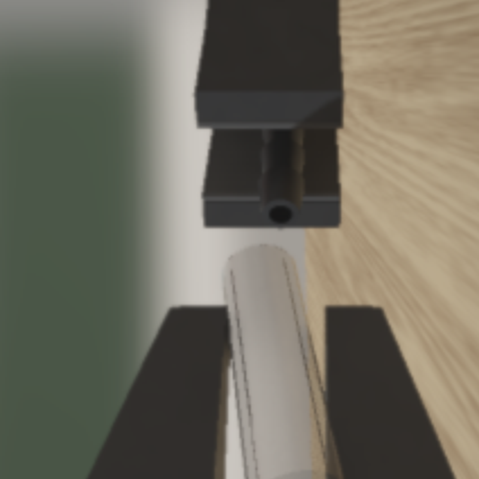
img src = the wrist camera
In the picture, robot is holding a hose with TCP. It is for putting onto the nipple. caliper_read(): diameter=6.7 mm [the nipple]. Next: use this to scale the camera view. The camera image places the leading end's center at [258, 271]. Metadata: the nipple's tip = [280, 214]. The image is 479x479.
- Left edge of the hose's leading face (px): [221, 274]
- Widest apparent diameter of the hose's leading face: 75 px
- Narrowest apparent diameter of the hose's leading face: 55 px
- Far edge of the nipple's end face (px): [279, 228]
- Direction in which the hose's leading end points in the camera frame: [-0.16, -0.49, 0.85]
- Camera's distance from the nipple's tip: 12.2 cm
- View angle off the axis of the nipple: 41°
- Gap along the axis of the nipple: 11.5 mm
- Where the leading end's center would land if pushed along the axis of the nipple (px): [262, 211]
